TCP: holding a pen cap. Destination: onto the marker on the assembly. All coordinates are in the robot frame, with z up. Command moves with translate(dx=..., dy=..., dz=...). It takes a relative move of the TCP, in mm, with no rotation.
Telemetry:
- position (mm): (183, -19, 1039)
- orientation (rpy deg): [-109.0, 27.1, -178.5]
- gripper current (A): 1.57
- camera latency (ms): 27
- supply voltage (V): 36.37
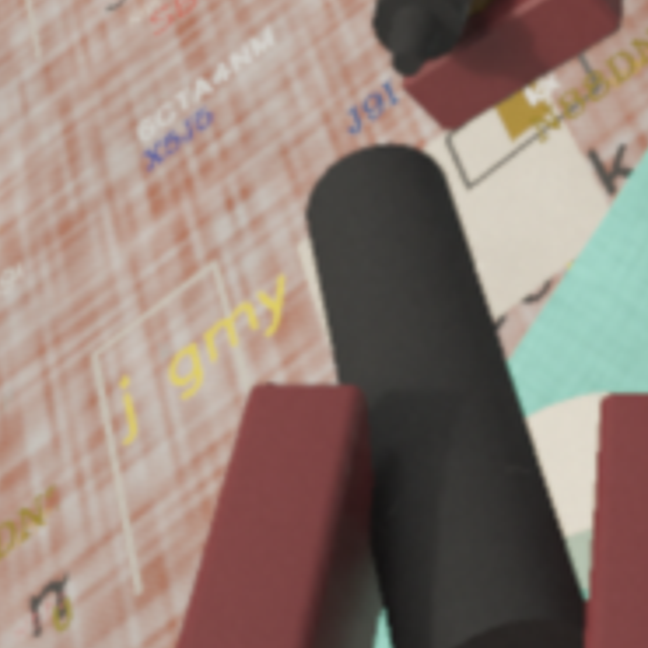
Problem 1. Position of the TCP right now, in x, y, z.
(183, -19, 1039)
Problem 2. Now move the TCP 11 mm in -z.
translate(dx=0, dy=0, dz=-11)
